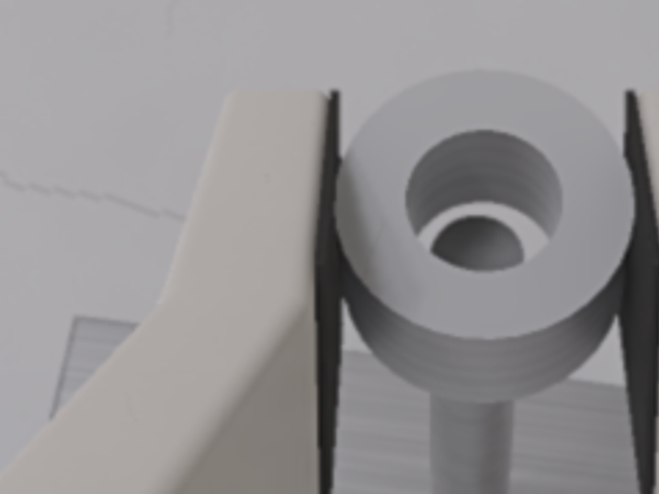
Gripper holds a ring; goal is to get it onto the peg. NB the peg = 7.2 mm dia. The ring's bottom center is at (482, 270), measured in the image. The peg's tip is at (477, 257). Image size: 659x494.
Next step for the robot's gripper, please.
It's lined up and straight, so guide it straight on.
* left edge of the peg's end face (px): (429, 256)
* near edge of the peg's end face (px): (475, 301)
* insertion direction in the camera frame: [0.00, 0.57, 0.82]
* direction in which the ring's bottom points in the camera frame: [0.01, 0.56, 0.83]
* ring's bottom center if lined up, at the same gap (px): (477, 256)
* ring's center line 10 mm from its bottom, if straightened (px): (484, 208)
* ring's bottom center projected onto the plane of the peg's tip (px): (482, 271)
